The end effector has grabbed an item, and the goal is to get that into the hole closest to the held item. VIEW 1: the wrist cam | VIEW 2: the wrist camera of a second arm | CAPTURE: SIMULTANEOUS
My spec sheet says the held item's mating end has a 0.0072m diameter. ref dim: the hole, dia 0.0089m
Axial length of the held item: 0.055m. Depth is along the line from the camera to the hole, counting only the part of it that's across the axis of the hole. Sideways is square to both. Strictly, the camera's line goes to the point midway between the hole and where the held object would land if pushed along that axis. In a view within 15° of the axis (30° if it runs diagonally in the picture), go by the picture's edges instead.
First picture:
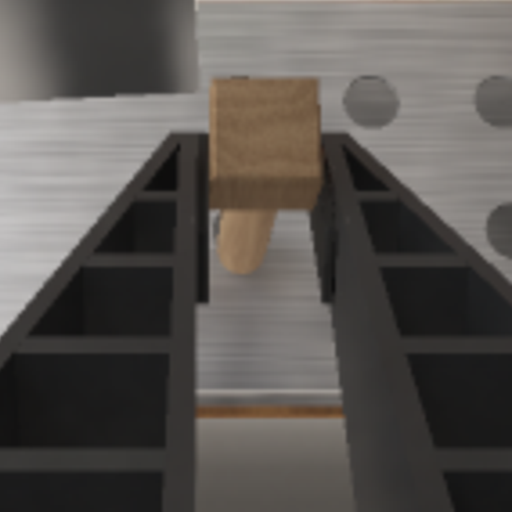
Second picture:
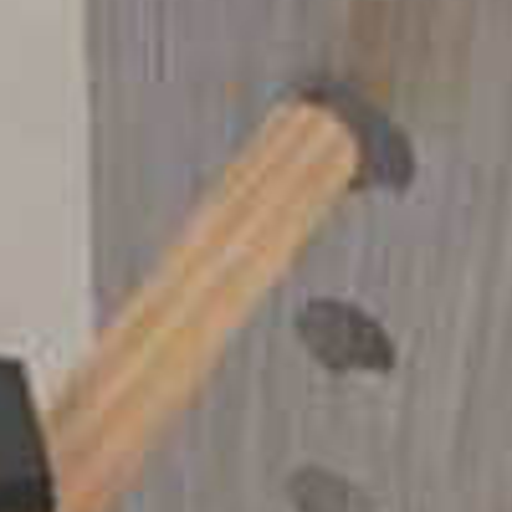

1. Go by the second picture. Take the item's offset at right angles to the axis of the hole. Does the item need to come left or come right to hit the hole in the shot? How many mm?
Right, 3.0 mm
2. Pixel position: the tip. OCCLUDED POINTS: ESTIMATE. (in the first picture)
x=241, y=249
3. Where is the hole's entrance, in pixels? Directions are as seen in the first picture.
x=242, y=230
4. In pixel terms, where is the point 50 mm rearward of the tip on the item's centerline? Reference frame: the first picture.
x=263, y=142
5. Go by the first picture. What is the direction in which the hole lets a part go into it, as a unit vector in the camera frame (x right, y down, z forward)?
[0.00, 0.38, 0.92]
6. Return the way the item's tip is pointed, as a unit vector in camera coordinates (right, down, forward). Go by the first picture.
[-0.02, 0.40, 0.92]
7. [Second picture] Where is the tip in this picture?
x=313, y=143
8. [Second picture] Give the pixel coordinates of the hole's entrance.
x=361, y=149
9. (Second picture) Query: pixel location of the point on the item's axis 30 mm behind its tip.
x=98, y=426
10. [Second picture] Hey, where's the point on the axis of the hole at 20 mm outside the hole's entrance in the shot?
x=220, y=326
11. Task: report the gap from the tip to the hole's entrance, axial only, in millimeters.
1.4 mm
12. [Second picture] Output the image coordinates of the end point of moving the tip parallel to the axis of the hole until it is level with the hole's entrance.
x=322, y=131
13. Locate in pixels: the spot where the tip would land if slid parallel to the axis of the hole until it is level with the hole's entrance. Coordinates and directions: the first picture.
x=241, y=251
